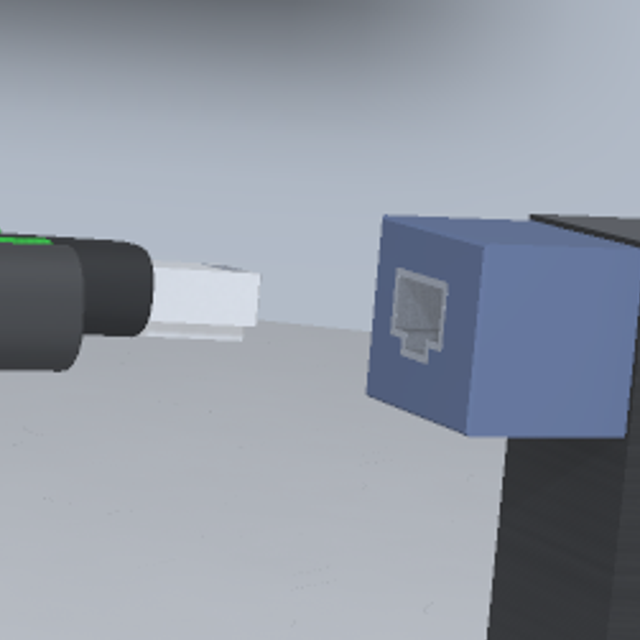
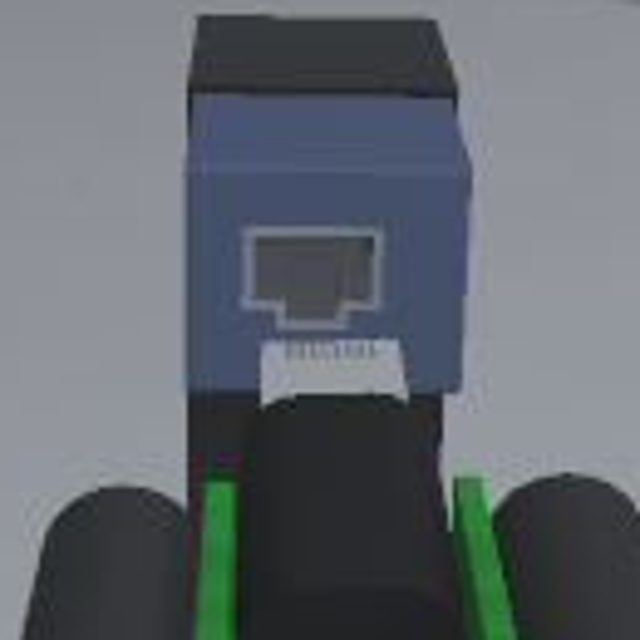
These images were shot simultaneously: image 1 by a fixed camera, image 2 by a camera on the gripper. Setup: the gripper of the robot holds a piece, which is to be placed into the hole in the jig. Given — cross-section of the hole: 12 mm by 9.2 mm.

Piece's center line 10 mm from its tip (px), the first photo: (167, 291)
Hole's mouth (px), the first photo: (418, 309)
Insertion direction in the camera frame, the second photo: [-0.01, -0.30, 0.95]
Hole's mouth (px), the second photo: (312, 268)
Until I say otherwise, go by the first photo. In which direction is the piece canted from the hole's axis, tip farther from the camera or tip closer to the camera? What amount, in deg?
0.4 deg farther
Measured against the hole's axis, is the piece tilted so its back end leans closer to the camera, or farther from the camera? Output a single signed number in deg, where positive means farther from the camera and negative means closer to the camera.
-0.4
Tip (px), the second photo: (330, 375)
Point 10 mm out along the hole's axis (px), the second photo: (314, 310)
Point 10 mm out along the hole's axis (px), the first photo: (350, 307)
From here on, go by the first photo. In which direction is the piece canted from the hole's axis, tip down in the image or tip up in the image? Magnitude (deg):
1.7 deg down
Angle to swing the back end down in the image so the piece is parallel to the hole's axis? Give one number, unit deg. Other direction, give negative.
+1.7
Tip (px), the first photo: (239, 295)
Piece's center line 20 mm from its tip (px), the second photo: (339, 487)
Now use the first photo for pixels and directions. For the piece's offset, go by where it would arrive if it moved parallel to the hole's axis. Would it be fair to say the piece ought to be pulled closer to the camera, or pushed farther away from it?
pushed
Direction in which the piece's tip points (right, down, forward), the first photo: [0.89, 0.04, 0.46]
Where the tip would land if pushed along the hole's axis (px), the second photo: (323, 256)
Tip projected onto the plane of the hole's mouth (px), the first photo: (423, 300)
